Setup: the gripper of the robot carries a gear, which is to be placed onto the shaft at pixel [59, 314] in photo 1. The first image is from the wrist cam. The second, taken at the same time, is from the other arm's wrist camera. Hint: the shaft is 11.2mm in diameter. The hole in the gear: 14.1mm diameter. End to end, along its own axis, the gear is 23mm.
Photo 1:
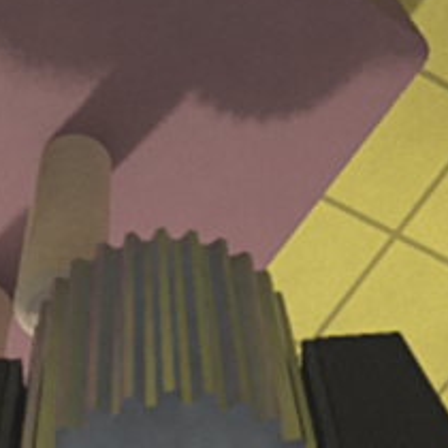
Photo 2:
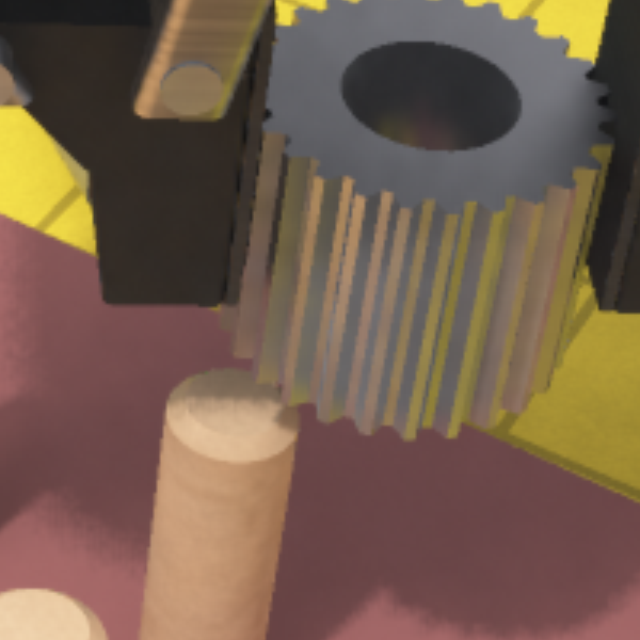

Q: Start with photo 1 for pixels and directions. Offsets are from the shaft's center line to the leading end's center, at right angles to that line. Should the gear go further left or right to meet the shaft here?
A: left

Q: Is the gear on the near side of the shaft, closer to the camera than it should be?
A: Yes

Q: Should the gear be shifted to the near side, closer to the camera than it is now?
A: No
